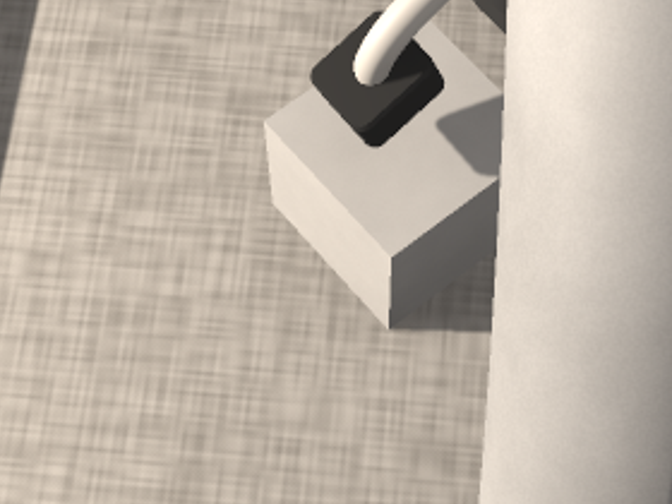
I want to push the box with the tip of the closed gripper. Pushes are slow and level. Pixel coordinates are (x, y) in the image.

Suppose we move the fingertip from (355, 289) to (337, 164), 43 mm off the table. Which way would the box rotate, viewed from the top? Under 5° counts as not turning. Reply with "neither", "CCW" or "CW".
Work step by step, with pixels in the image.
In the image, it goes mostly up.
The center of mass is at (404, 173). Projected to the push's height, it's at (405, 161).
The push's line passes left of the center of mass.
Pushing up, left of the center of mass, turns it clockwise.
Answer: CW
